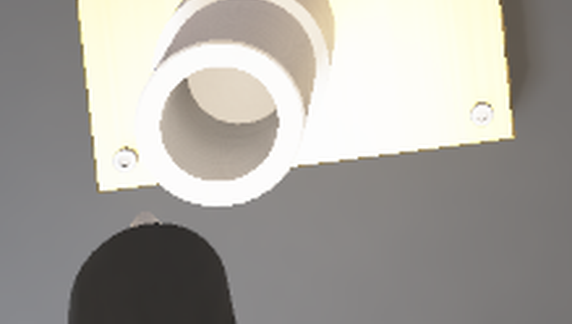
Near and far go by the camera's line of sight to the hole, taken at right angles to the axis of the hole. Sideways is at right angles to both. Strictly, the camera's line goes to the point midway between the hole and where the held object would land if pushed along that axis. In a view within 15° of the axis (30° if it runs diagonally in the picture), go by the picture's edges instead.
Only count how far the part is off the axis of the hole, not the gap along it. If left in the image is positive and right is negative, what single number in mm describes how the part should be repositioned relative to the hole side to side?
-4.0 mm
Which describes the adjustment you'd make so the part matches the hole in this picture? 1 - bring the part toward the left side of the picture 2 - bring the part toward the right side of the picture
2
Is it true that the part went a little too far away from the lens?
Yes
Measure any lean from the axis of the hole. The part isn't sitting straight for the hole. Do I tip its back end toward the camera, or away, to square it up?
Away
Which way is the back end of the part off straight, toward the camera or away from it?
Toward the camera, by 7.3°.
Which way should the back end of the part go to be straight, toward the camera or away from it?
Away from the camera, by 7.3°.
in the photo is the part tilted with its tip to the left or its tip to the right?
left
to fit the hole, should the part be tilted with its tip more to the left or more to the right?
right
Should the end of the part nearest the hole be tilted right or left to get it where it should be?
right
